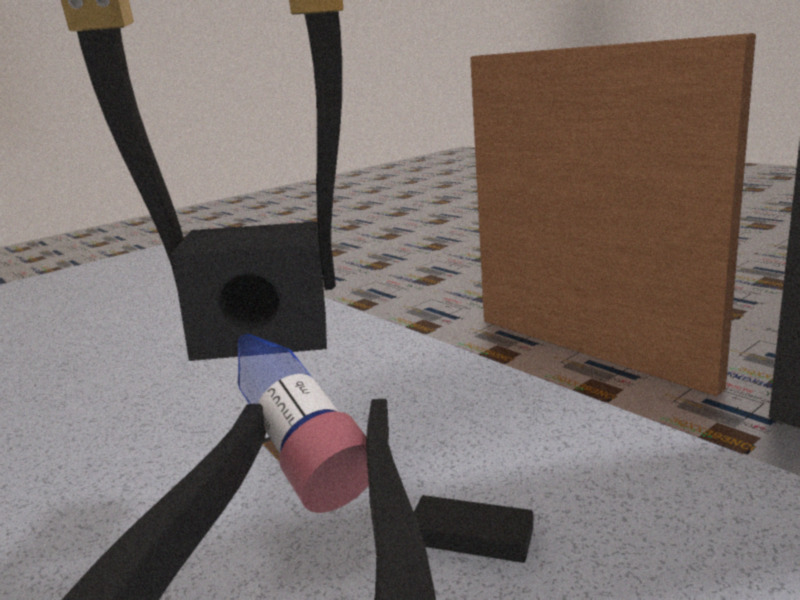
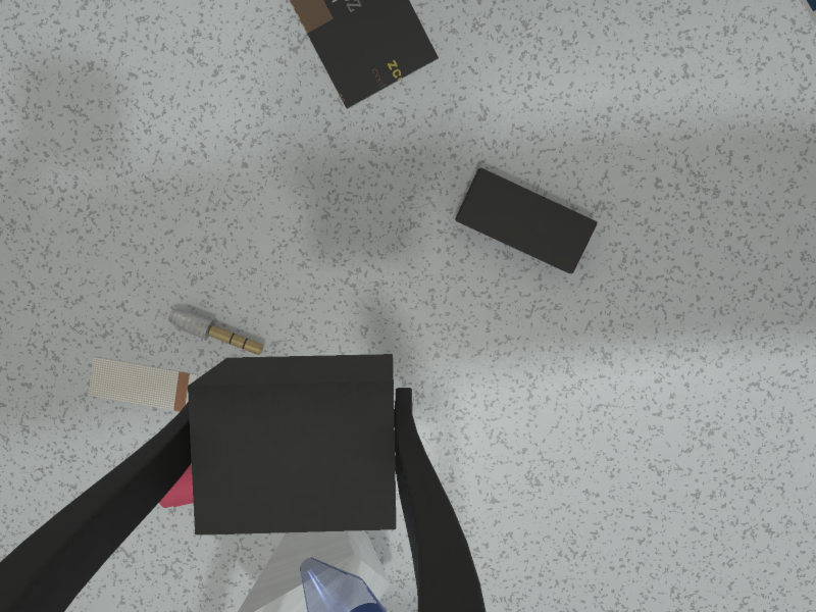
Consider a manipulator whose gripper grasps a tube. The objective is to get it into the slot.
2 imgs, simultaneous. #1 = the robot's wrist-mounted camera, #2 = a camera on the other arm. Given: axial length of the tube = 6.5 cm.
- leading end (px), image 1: (245, 340)
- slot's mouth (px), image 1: (249, 303)
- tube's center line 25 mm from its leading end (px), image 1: (277, 386)
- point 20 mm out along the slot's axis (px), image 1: (243, 323)
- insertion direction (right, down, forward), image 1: [-0.11, -0.32, 0.94]
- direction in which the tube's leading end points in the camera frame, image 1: [-0.55, -0.53, 0.65]
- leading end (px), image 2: (307, 564)
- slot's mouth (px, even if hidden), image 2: (302, 502)
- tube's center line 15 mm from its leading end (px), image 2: (332, 597)
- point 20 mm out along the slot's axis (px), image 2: (304, 571)
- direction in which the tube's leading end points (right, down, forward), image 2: [-0.45, -0.80, -0.41]
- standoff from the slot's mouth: 21 mm
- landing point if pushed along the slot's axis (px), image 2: (305, 495)
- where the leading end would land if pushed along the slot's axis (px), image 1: (251, 318)
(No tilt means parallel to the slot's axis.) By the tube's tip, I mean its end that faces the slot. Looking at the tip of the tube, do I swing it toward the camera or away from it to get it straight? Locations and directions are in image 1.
Away
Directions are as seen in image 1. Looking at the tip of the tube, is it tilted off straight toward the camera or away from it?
Toward
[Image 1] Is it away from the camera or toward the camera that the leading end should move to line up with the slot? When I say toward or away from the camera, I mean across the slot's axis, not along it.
toward
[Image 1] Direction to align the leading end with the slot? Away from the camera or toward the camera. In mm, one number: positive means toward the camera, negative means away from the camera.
5
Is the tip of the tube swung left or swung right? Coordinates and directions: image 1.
It's swung left.
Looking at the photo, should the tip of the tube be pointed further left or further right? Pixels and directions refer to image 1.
It should be pointed further right.
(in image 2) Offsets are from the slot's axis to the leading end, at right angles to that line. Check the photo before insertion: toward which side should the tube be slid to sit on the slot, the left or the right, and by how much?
The left, 1 mm
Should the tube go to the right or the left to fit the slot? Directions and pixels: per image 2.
It should go to the left.
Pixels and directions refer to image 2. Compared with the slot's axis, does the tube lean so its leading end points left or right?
left
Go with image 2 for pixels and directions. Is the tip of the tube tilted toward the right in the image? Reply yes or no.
no
